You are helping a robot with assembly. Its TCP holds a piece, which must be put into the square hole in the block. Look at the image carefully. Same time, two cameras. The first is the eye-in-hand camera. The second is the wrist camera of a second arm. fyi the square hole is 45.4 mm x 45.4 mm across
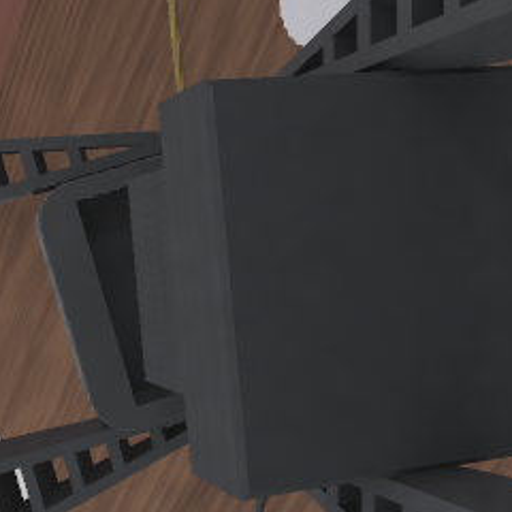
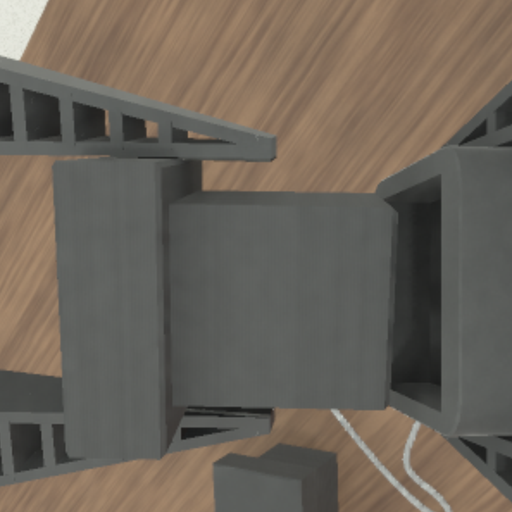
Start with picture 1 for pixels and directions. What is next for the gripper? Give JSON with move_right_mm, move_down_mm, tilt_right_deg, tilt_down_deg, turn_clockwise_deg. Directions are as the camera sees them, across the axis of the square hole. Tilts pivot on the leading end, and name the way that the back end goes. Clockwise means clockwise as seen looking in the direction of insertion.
{"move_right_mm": -3.3, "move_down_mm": 0.7, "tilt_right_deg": -10, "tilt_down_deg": 2, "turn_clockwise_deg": -11}
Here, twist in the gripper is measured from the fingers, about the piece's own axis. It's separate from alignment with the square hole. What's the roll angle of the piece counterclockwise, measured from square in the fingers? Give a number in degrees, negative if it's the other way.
5.1
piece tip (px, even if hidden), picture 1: [227, 270]
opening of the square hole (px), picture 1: [207, 273]
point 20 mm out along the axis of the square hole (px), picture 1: [231, 277]
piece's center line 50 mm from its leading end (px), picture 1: [357, 271]
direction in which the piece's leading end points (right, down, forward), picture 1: [-0.23, 0.01, 0.97]
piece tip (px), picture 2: [384, 291]
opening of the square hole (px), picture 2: [405, 292]
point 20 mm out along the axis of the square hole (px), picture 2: [315, 292]
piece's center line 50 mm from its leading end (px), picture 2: [161, 287]
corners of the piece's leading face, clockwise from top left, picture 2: [379, 198], [398, 213], [390, 403], [373, 350]
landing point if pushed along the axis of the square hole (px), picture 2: [400, 291]
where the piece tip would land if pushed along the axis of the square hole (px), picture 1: [223, 270]
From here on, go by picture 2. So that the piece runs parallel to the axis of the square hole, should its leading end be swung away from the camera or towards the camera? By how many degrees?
away, 9.9°
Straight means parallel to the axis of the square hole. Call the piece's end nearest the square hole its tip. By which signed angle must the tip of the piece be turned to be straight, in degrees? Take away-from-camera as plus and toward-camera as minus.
+9.9°
